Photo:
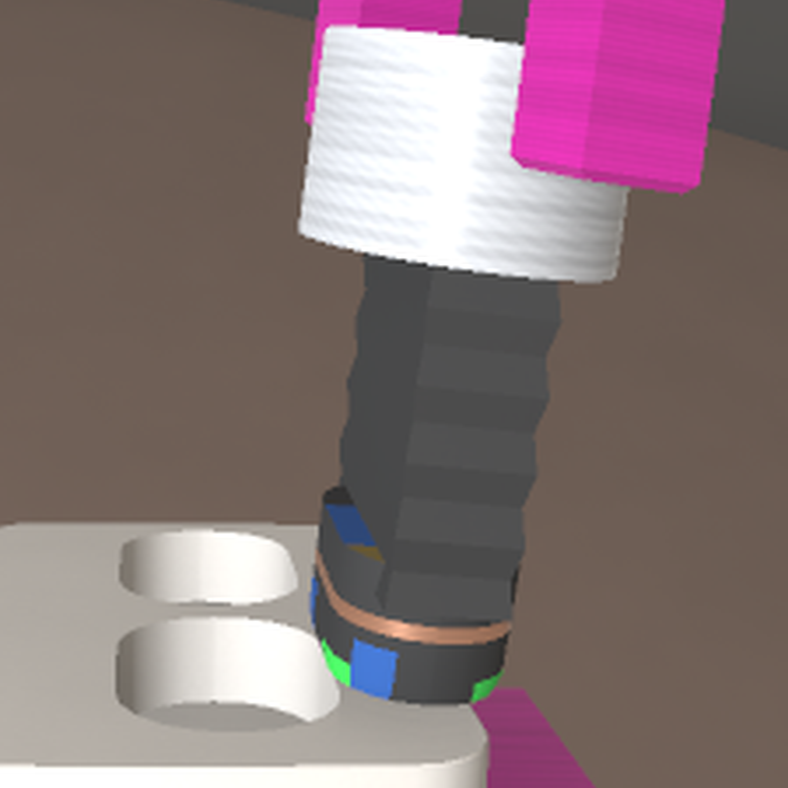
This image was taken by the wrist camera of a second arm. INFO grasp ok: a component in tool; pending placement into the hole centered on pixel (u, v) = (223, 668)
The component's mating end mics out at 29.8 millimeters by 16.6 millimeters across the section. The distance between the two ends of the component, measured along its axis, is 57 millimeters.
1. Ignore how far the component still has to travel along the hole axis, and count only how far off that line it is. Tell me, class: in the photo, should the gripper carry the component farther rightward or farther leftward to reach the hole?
It should carry it farther leftward.

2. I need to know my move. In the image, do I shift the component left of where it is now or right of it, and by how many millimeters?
Left of it, 16.9 mm

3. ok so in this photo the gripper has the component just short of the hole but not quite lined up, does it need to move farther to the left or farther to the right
farther to the left

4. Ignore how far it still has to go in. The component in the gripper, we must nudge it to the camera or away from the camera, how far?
To the camera, 2.0 mm.

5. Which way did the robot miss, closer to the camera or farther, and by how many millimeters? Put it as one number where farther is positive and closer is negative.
+2.0 mm

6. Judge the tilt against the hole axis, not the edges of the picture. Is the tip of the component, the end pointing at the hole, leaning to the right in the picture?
No

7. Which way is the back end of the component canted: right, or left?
It's canted right.

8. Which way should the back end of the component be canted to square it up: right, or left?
It should be canted left.

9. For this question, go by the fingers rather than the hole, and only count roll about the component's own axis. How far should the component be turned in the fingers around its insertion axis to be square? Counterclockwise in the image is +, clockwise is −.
15°

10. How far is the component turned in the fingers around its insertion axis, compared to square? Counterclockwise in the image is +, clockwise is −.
-15°

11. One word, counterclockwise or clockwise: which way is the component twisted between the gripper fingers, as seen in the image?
clockwise

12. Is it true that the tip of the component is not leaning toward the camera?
Yes
